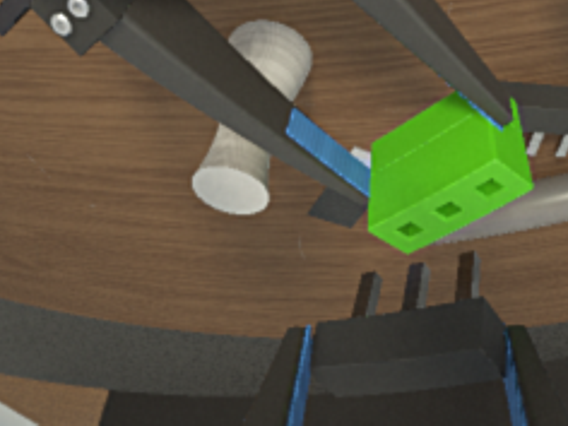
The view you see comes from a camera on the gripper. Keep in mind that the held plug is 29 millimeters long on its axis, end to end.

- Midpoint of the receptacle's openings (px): x=448, y=212
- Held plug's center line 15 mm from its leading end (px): x=411, y=320
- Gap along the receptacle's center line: 14.2 mm
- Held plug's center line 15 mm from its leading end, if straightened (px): x=421, y=324
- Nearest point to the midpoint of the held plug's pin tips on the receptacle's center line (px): x=451, y=260
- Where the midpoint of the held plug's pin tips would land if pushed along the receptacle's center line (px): x=418, y=219
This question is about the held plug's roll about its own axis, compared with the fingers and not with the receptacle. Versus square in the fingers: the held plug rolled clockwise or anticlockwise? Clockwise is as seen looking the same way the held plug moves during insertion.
Anticlockwise
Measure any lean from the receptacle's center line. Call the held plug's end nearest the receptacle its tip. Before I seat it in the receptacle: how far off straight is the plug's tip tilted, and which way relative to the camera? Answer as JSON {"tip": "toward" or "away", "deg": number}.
{"tip": "away", "deg": 6}
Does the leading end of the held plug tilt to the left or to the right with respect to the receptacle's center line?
Right
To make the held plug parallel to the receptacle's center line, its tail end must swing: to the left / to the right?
Right
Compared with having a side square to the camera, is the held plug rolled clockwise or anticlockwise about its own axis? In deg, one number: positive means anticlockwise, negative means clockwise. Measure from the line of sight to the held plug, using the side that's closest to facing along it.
30
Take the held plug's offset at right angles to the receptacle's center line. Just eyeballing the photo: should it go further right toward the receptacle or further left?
It should go further right.
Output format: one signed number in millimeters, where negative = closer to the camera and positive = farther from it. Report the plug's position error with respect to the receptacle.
2.4
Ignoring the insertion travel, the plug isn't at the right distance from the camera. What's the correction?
Bring it closer to the camera.
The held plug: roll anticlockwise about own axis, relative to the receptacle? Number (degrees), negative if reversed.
-15
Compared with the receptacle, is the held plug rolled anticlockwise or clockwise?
Clockwise
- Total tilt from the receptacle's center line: 9°
